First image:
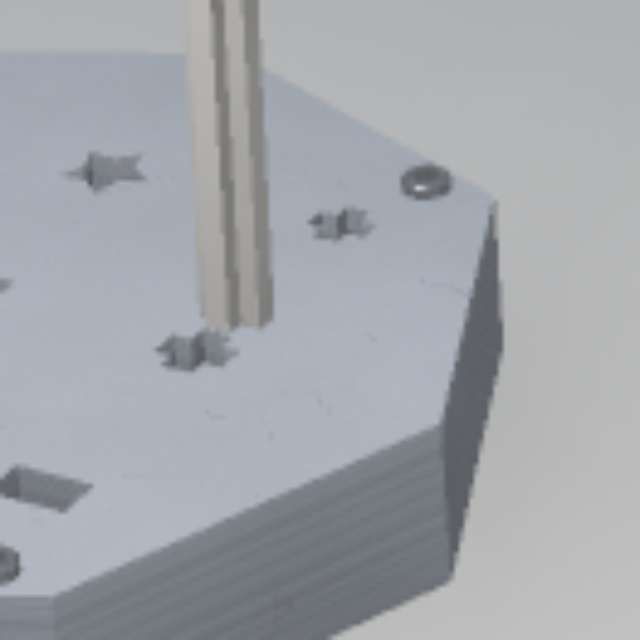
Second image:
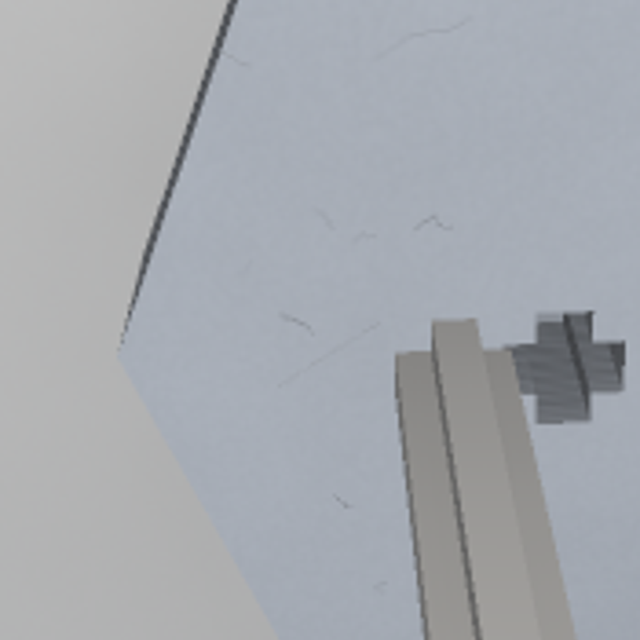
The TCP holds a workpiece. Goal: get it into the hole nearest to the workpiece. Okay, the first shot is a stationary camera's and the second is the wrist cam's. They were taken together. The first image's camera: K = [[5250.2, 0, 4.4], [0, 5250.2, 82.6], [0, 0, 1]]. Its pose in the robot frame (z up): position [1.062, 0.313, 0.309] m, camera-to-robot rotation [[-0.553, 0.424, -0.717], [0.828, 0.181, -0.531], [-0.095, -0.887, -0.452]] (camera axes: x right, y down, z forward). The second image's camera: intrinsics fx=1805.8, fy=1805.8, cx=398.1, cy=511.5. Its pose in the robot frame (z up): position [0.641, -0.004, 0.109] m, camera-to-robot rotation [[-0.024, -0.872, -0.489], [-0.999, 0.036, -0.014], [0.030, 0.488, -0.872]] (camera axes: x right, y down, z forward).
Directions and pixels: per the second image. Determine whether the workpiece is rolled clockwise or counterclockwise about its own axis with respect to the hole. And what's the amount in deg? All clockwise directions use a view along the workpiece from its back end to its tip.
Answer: 1° clockwise

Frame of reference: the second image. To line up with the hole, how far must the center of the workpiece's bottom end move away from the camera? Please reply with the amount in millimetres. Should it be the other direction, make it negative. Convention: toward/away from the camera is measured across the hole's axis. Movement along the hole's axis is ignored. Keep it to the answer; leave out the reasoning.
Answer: 7

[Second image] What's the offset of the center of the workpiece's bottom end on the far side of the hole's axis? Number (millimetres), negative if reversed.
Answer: -7

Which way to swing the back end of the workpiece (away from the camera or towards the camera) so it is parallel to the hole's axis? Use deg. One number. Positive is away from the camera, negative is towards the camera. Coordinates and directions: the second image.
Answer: -6

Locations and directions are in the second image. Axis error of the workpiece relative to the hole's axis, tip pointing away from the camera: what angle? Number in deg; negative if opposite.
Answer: -6

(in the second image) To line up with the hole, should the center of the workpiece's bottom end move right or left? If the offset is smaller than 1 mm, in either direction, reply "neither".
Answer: right
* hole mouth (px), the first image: x=197, y=351
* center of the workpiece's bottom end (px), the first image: x=237, y=318
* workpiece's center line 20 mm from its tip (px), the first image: x=229, y=172
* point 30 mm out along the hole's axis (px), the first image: x=178, y=146
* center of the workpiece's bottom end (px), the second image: x=452, y=369
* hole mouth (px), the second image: x=563, y=368
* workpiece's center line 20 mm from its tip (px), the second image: x=477, y=513
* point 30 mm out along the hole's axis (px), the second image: x=610, y=547
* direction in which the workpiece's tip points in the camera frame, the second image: [-0.06, -0.57, 0.82]
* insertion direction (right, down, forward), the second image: [-0.03, -0.49, 0.87]
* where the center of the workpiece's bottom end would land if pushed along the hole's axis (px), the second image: x=445, y=319
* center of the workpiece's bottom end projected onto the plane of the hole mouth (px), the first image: x=242, y=385

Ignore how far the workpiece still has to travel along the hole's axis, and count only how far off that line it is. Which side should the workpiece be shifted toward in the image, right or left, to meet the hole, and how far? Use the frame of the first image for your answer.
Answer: Left, 5 mm

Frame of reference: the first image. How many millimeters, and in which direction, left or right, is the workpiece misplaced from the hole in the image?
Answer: 5 mm, right
